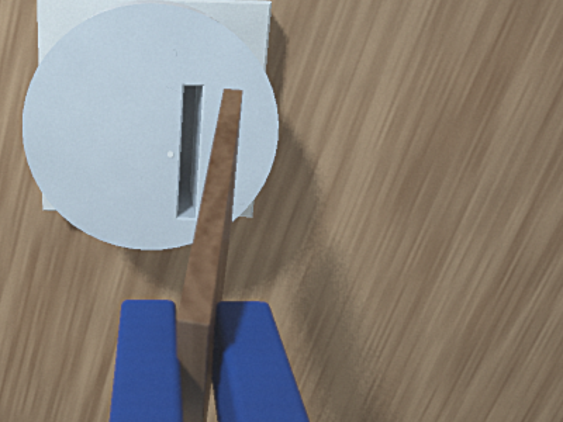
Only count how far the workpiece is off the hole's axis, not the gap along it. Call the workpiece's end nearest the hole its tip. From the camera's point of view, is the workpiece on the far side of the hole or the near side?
The near side
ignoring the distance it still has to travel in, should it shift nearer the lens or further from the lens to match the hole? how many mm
further from the lens, 6 mm
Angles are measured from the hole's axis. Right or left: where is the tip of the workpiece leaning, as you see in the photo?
right
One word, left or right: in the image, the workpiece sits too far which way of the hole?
right
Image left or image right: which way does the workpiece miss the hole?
Image right
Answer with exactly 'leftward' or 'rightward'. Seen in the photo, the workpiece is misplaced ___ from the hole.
rightward
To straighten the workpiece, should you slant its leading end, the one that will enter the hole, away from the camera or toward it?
away
